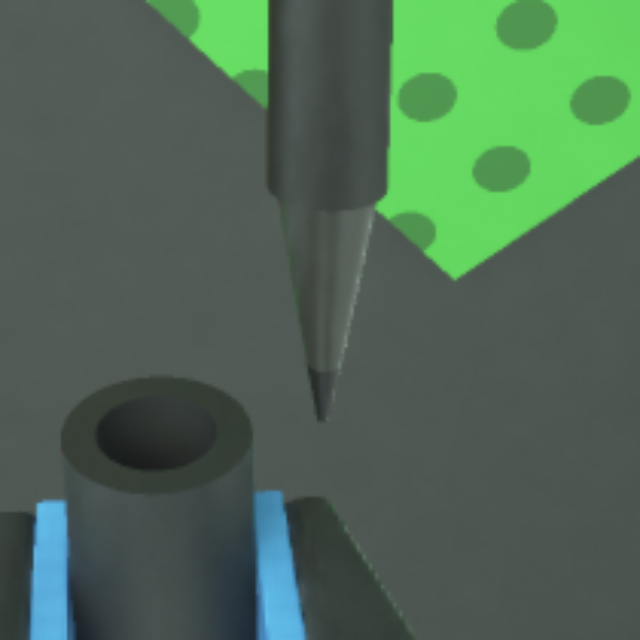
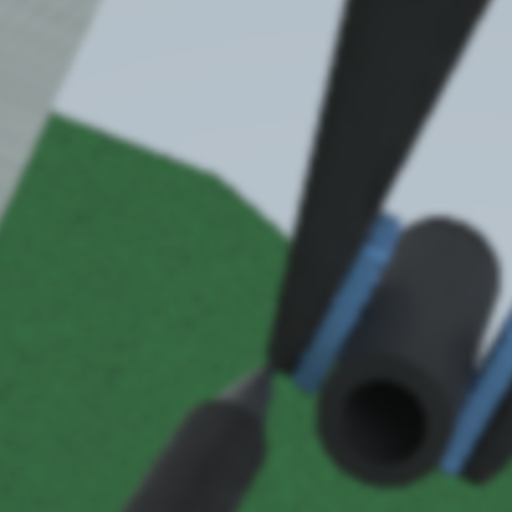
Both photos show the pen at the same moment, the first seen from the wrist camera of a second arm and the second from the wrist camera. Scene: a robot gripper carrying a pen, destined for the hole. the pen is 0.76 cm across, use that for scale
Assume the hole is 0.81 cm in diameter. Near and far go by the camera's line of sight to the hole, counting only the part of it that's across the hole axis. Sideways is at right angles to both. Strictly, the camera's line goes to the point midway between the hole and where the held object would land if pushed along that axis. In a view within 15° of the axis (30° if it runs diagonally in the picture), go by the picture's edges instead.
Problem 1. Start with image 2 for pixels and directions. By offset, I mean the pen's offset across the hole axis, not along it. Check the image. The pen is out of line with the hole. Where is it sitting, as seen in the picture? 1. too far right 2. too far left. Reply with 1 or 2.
2
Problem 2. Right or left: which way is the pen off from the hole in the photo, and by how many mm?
Left, 11 mm
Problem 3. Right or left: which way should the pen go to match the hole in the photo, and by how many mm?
Right, 11 mm
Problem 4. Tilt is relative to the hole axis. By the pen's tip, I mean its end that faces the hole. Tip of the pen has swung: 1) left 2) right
2
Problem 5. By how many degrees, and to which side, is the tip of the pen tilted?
2° to the right
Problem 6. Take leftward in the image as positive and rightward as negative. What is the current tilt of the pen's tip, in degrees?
-2°
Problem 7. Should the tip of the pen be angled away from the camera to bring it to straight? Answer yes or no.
yes
